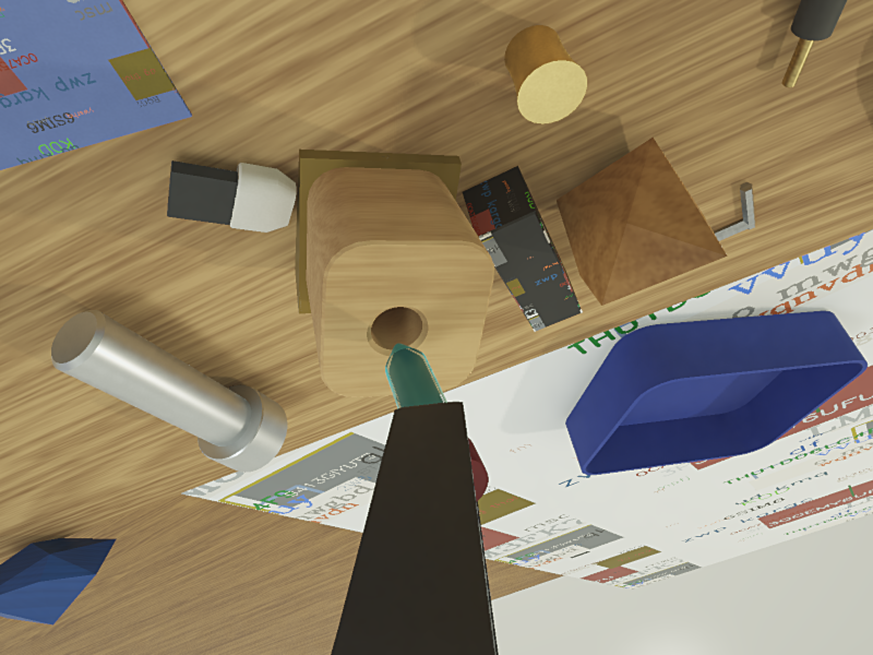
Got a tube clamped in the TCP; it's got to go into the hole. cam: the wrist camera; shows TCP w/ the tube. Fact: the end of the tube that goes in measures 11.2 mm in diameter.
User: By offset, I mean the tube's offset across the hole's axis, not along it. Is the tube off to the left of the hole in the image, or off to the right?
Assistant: It's off to the left.

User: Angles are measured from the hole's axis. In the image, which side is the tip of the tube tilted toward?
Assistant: Left

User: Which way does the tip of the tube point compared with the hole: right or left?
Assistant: Left

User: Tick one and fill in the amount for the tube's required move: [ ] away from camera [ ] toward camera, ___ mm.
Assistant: Toward camera, 3.4 mm

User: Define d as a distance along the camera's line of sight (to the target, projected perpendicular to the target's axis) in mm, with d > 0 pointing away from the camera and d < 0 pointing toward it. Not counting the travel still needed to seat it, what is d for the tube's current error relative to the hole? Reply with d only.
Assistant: 3.4

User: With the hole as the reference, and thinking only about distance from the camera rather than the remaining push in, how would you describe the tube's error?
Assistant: Further from the camera than the target

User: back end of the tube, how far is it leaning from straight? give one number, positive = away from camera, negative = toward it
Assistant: -7.3°

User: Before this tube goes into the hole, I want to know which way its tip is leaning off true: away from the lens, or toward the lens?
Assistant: Away from the lens

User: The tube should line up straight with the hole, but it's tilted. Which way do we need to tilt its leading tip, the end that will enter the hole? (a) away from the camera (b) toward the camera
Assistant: b
